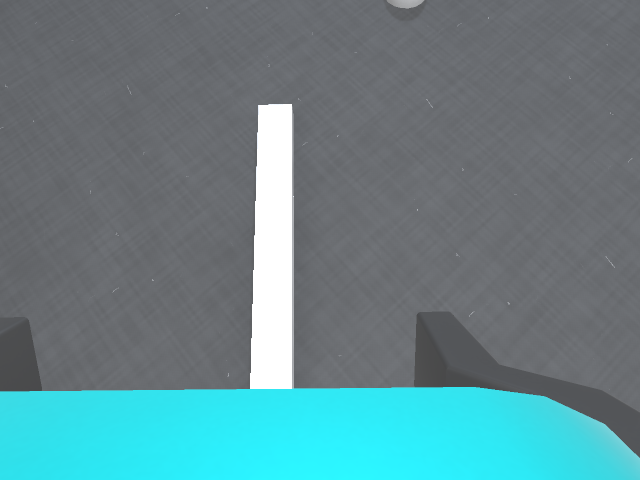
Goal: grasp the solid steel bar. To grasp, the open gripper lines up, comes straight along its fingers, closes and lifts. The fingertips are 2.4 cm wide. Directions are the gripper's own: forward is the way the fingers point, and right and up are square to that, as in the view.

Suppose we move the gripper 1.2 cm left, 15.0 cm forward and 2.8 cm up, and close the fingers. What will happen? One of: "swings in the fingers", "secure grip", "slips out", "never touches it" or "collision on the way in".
secure grip

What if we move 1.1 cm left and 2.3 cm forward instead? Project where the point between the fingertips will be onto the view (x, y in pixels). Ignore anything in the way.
(206, 320)

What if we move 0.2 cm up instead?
(223, 345)

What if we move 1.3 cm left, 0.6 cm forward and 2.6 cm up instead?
(175, 259)

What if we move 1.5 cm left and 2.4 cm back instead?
(131, 406)

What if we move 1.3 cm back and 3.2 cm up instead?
(199, 255)

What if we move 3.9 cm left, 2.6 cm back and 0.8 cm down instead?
(28, 444)

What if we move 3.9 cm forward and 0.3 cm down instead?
(250, 309)
